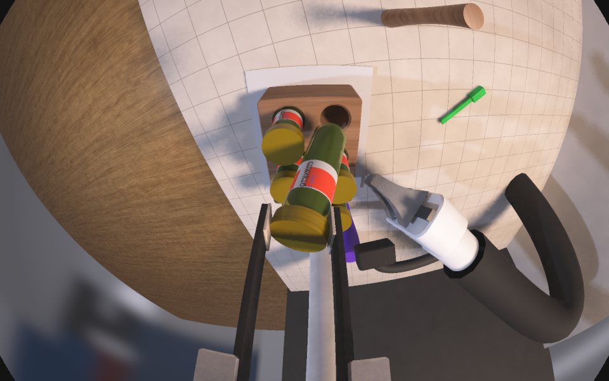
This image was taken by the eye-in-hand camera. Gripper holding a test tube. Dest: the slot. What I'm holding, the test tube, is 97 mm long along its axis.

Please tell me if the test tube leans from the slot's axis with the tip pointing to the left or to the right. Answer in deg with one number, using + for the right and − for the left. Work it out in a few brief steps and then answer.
Tip at x=330, y=136
50 mm back along its center line: x=316, y=177
If it were straight, that would be at x=335, y=171
The difference has a component of 20.4 px to the left
At about 1.52 px/mm, that's 20.4 / 1.52 = 13.4 mm
Its rear end leans asin(13.4 / 50) = 16° that way, so its tip points to the right
Final answer: 16
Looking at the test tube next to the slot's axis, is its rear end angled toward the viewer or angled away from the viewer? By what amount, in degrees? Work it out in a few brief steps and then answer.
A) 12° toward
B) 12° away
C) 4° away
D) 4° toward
Tip at x=330, y=136
50 mm back along its center line: x=316, y=177
If it were straight, that would be at x=335, y=171
The difference has a component of 4.4 px away from the viewer
At about 1.22 px/mm, that's 4.4 / 1.22 = 3.6 mm
Its rear end leans asin(3.6 / 50) = 4° that way, so its tip points toward the viewer
Final answer: C
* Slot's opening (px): x=334, y=119
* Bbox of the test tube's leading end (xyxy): [315, 123, 344, 147]
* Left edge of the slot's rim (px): x=320, y=122
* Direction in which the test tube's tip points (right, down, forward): [0.26, -0.73, 0.63]
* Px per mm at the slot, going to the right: 1.0
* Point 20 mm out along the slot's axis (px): x=336, y=127
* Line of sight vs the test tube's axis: 35°
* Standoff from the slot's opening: 33.4 mm
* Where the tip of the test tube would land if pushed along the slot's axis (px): x=327, y=120
